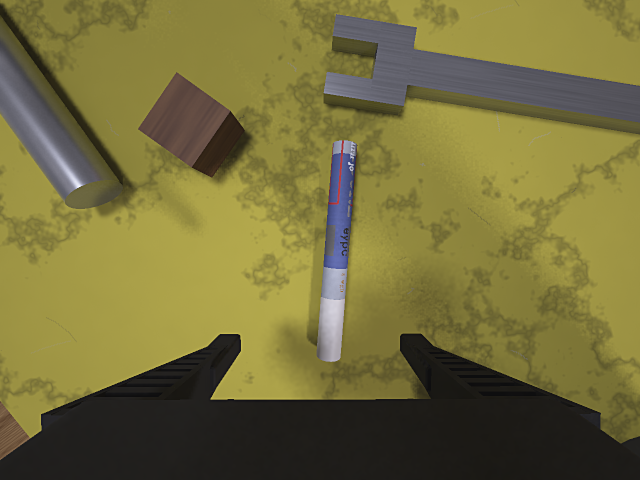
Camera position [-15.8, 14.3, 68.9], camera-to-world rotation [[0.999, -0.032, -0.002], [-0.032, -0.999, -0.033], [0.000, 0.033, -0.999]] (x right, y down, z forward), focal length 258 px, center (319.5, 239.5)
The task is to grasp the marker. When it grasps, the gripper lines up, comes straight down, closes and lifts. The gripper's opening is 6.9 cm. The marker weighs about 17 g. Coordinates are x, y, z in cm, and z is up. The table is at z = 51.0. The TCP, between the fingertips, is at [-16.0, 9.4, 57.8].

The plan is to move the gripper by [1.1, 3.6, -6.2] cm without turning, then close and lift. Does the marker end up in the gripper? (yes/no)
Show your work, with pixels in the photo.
Open fingertips: [282, 250] and [385, 250]
Their height above the table: 0.6 cm
Way in: clear.
The fingers overlap it by 1.0 cm from their tips.
Width at the pads: 1.5 cm
Once gripped, the pads press on it head-on.
Weight: about 17 g
Center of mass: [336, 252], 0.1 cm horizontally from the middle of where it's gripped
The pads can hold that.
Answer: yes

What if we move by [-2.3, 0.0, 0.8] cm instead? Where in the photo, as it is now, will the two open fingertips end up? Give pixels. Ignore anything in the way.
[177, 353] and [348, 353]

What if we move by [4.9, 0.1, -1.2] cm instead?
[350, 327] and [494, 327]

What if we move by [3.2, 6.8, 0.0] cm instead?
[308, 184] and [470, 183]

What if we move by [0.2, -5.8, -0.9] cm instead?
[256, 456] and [401, 455]

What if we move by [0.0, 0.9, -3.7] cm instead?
[260, 299] and [379, 299]

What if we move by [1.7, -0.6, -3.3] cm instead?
[288, 327] and [411, 326]

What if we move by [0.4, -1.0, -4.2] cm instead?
[270, 329] and [385, 328]
